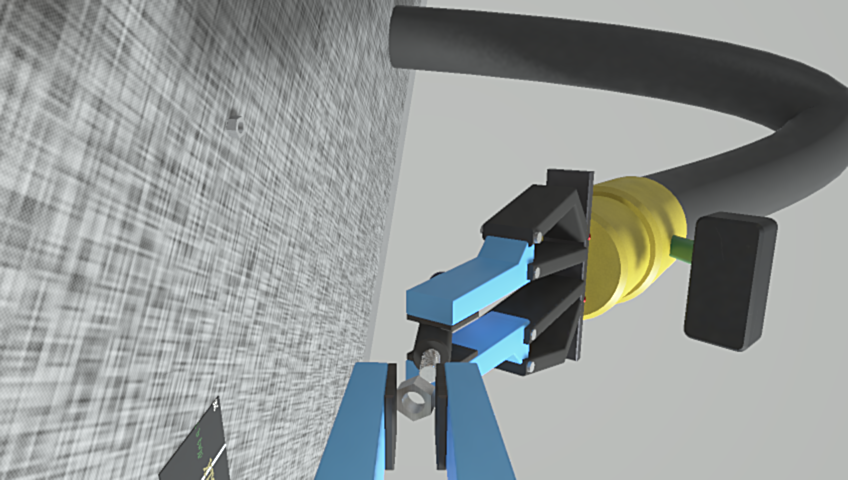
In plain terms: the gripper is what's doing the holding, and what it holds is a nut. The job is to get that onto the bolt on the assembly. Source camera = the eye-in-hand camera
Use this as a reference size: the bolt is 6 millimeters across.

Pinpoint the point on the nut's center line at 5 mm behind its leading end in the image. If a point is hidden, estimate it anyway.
[413, 402]
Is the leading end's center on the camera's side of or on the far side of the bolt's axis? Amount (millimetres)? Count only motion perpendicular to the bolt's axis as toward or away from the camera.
Camera's side, 3.6 mm
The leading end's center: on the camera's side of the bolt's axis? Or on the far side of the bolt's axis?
Camera's side
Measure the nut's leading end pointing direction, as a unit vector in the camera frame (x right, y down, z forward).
[0.26, -0.23, 0.94]
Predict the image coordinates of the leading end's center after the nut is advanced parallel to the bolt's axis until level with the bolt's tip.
[424, 362]
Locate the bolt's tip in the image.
[428, 374]
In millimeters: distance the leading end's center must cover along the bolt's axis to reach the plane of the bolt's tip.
19.1 mm
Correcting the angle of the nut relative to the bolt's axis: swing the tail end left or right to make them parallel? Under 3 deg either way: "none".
Right
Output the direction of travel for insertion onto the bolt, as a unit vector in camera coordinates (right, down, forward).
[0.07, -0.22, 0.97]
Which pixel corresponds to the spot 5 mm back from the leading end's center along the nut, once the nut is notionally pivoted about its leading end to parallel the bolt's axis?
[417, 402]
